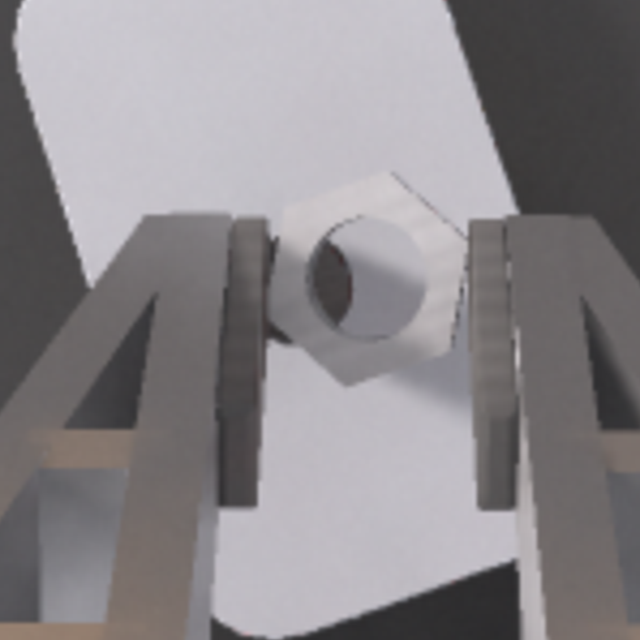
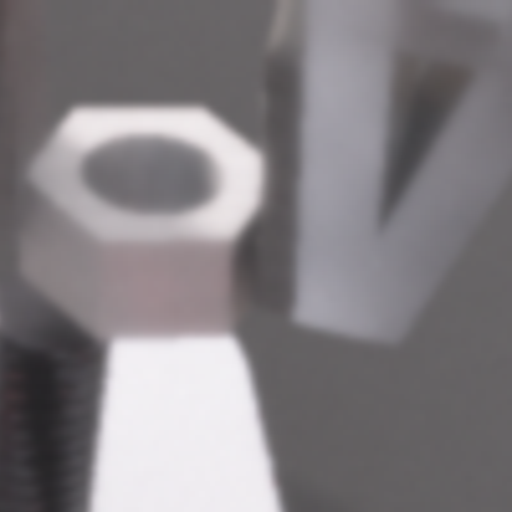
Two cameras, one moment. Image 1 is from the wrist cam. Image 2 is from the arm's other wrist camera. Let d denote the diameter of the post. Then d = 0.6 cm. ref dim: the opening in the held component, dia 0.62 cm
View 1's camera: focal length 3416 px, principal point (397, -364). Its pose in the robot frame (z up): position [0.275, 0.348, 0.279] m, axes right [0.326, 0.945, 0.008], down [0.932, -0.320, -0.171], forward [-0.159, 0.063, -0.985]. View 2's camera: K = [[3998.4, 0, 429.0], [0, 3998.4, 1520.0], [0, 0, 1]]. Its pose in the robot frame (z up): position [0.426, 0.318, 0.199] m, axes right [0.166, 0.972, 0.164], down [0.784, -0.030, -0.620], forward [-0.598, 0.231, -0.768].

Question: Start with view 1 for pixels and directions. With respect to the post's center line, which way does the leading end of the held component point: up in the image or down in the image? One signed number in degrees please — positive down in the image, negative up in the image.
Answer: 0

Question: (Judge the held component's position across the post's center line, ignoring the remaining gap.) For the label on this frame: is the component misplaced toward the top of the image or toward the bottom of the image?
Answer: Top

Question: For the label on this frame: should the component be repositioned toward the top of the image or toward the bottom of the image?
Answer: Bottom
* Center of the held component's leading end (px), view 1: (373, 277)
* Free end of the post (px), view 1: (296, 289)
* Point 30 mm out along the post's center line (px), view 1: (282, 301)
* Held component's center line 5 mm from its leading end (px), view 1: (366, 279)
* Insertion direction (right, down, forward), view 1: [-0.01, 0.17, 0.99]
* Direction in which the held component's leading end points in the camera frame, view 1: [0.06, 0.16, 0.98]
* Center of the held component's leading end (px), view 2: (147, 277)
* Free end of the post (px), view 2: (48, 307)
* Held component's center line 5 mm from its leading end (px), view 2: (152, 176)
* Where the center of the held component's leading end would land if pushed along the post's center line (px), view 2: (142, 320)
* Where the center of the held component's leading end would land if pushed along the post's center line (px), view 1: (373, 276)
